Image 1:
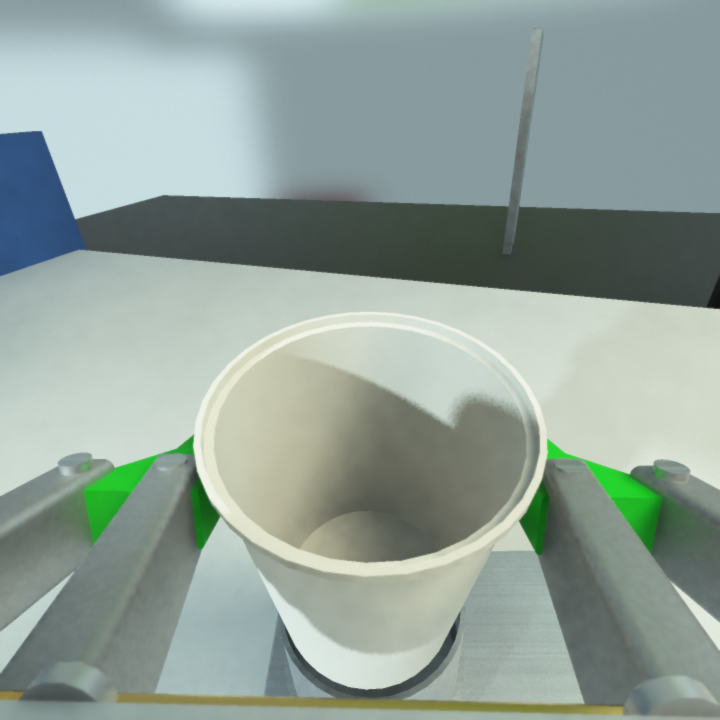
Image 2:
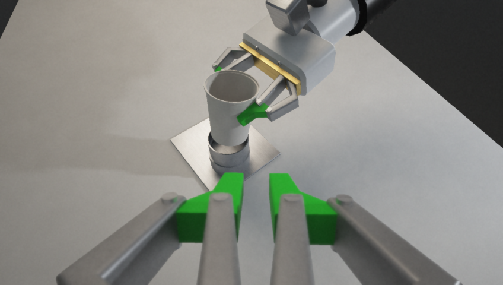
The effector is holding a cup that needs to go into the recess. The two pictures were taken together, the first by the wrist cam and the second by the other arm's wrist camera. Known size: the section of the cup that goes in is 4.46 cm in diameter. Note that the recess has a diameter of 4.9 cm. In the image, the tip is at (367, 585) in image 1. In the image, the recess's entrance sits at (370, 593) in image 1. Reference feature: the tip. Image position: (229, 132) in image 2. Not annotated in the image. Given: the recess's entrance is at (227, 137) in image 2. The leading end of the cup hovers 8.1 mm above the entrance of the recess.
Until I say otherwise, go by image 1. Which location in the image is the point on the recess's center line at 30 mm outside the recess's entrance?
(367, 522)

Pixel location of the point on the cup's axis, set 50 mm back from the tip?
(368, 469)

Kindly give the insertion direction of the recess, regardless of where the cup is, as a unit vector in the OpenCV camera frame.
[0.04, 0.85, 0.52]

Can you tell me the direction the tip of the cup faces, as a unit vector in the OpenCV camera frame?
[0.01, 0.77, 0.63]

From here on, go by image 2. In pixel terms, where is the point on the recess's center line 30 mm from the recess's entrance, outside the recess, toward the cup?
(226, 121)

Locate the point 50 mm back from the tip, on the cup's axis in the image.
(231, 99)

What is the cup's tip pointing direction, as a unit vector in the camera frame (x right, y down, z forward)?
[-0.11, 0.66, 0.74]

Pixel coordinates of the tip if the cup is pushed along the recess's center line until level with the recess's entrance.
(230, 136)

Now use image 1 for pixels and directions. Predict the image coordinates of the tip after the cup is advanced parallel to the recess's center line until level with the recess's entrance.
(368, 603)

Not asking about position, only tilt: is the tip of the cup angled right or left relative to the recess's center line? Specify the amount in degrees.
left, 2°

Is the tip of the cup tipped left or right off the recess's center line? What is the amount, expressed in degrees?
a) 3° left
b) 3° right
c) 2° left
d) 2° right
c

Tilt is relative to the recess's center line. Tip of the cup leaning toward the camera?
No

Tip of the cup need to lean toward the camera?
Yes

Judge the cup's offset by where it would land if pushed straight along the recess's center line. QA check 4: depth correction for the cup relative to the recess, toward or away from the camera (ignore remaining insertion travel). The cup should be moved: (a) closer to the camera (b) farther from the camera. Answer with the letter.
b

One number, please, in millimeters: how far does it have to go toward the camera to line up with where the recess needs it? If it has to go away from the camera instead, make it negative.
-3 mm

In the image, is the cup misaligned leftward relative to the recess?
Yes

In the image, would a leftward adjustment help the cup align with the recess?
No

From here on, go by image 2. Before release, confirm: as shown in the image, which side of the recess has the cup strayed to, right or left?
Right

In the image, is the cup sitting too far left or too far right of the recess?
Right

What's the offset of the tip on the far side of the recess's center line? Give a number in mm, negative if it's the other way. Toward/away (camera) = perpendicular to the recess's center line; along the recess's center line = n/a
1

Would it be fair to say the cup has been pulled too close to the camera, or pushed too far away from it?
pushed
